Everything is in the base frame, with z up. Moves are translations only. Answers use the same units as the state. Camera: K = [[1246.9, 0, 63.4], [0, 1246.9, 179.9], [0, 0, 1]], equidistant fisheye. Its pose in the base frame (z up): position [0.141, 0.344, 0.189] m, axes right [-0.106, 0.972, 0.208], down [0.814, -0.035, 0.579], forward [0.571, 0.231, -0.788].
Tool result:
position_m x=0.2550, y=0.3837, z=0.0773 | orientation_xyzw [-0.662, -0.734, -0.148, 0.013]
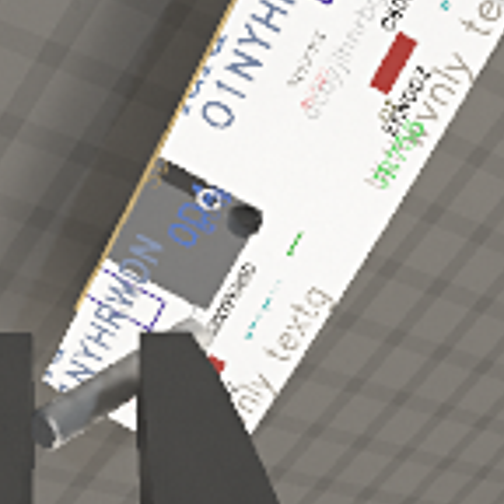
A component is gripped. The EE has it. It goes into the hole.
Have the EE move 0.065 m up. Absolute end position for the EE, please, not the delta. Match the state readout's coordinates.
x=0.2550, y=0.3837, z=0.1423
